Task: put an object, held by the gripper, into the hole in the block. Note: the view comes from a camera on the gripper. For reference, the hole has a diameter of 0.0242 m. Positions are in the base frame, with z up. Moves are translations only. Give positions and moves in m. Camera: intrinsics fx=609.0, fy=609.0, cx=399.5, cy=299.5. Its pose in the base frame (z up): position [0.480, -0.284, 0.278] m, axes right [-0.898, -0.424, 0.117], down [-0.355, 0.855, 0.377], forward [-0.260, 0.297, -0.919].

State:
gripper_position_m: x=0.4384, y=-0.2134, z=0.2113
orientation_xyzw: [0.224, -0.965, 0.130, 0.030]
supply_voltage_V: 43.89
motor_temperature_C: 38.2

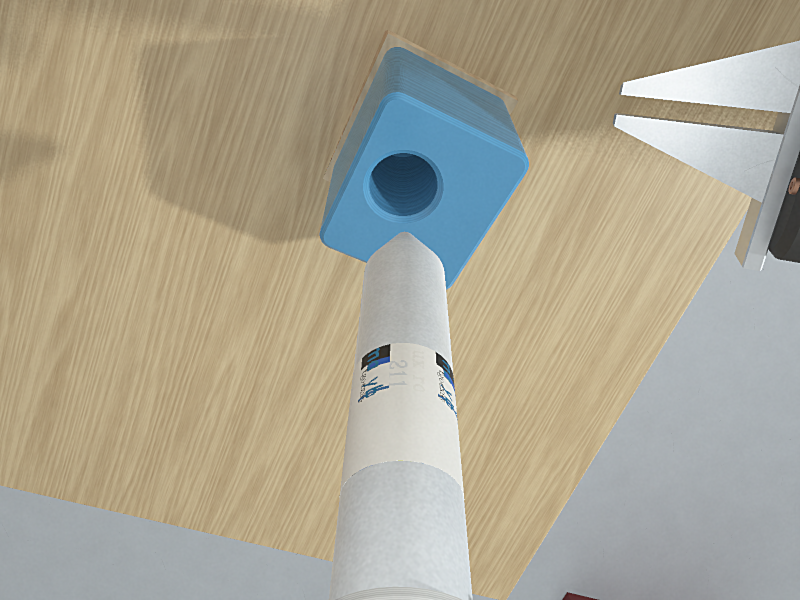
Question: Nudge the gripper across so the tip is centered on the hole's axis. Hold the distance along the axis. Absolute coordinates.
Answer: x=0.4387, y=-0.2133, z=0.2113

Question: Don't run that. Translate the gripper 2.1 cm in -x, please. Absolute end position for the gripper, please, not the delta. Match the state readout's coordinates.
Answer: x=0.4174, y=-0.2134, z=0.2113
